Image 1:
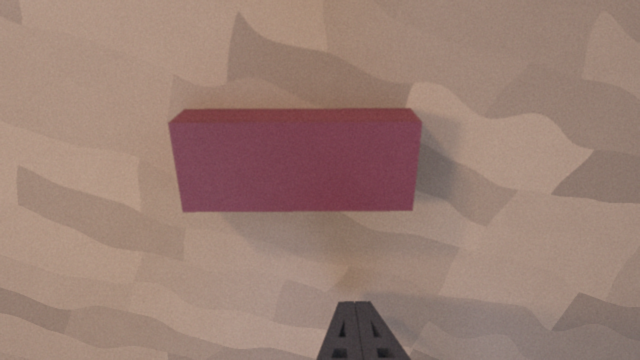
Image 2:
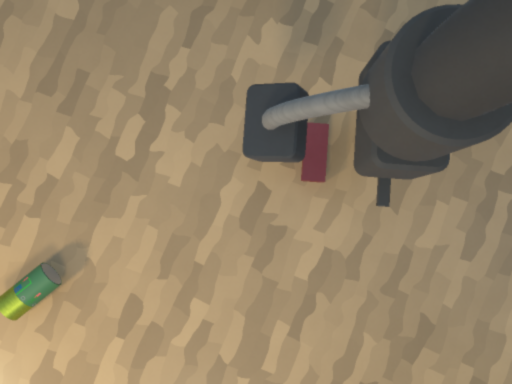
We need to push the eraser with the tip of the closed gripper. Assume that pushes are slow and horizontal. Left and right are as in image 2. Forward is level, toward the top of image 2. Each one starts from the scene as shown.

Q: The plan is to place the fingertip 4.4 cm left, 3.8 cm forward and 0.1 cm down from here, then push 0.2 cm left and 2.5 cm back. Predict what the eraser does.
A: It slides along with almost no turn.

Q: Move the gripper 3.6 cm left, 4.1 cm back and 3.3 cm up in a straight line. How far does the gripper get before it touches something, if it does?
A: All the way

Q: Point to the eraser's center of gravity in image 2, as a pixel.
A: [314, 152]
